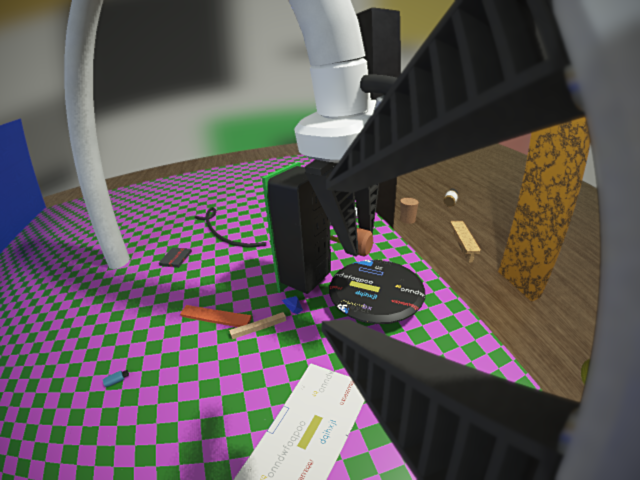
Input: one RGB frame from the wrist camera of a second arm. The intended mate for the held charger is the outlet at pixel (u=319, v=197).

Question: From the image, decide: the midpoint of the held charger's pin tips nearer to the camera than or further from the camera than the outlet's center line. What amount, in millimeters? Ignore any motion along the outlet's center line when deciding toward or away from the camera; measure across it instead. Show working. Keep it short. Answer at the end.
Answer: Tip at x=333, y=234, outlet at x=319, y=197
Gap along the axis ≈ 17.0 mm
Pushed straight in, it lands at x=320, y=230
Its miss has a component of 9.1 px further from the camera
Scale that way ≈ 0.48 px/mm
Offset = 9.1 / 0.48 = 19.0 mm
Answer: 19.0 mm further

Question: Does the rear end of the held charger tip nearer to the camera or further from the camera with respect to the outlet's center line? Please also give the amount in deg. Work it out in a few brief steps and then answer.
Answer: If it were straight, the held charger would be seen about 63° from end-on
It's seen about 62° from end-on
Its rear end leans 63 - 62 = 1° nearer to the camera, so its tip points further from the camera
Answer: 1° nearer

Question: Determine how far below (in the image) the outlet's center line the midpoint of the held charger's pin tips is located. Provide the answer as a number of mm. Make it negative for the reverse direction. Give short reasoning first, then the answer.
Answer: Tip at x=333, y=234, outlet at x=319, y=197
Gap along the axis ≈ 17.0 mm
Pushed straight in, it lands at x=320, y=230
Its miss has a component of 31.5 px toward the bottom of the picture
Scale that way ≈ 0.94 px/mm
Offset = 31.5 / 0.94 = 33.5 mm
Answer: 33.5

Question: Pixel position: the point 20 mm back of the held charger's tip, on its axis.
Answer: x=350, y=239

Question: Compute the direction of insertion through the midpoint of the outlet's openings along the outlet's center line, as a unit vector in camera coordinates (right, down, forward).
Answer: [-0.83, -0.26, 0.49]

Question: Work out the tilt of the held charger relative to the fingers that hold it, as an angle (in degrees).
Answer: 91

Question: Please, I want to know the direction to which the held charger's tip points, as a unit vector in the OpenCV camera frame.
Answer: [-0.83, -0.26, 0.50]

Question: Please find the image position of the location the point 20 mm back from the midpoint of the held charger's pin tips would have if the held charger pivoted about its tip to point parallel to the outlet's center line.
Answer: x=350, y=239

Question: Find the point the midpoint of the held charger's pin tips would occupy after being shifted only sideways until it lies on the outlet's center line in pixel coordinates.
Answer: x=333, y=200
